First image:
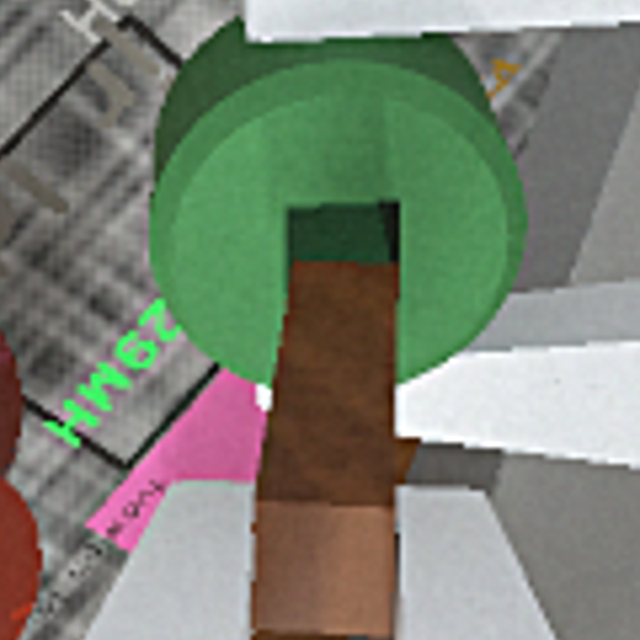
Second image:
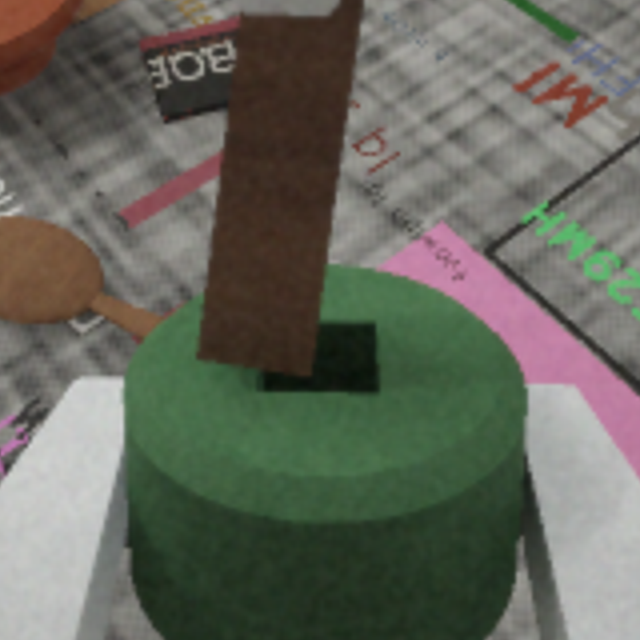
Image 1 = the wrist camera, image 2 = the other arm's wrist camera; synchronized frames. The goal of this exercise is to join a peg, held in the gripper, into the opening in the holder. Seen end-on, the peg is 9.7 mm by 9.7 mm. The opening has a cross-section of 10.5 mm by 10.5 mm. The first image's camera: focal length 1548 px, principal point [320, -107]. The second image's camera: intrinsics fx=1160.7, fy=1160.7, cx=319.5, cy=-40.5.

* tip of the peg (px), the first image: [344, 311]
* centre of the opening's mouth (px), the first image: [342, 253]
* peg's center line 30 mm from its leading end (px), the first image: [328, 498]
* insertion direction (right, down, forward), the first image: [-0.07, -0.31, 0.95]
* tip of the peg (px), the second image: [258, 341]
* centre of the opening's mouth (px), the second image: [318, 355]
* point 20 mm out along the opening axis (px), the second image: [320, 144]
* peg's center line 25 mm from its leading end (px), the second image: [296, 64]
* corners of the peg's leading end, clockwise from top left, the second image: [211, 309], [315, 325], [310, 376], [195, 360]
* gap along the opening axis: 1.3 mm
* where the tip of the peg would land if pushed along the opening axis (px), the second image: [258, 354]
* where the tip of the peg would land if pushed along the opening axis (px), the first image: [343, 303]

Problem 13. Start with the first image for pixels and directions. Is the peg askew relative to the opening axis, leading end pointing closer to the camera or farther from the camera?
farther

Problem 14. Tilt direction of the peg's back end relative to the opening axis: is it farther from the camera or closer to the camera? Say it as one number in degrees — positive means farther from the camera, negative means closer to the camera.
-8

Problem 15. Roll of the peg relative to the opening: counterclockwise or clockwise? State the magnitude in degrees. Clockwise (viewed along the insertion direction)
clockwise, 2°

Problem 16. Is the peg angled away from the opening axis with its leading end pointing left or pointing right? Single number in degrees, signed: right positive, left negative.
6

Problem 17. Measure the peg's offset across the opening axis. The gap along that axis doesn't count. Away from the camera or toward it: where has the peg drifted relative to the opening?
Away from it
